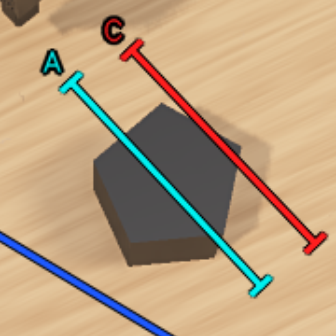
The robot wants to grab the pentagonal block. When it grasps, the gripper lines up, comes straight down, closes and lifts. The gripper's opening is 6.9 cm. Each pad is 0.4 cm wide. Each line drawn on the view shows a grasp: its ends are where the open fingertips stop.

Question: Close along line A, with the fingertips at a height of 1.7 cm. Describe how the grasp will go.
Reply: It's held firmly, and lifts cleanly.
